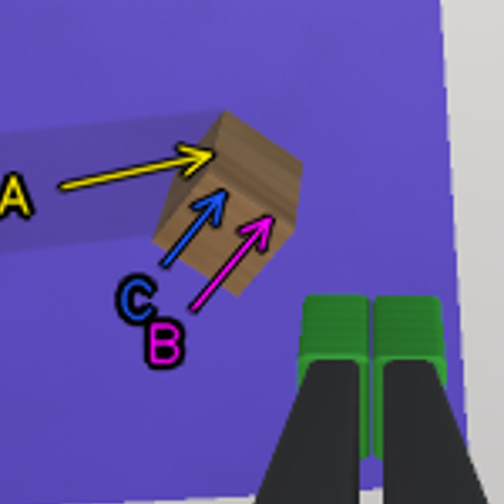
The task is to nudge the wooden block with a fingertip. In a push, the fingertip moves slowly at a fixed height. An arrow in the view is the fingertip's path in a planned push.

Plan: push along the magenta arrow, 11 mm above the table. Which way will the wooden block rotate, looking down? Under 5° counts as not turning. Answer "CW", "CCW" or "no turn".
CCW
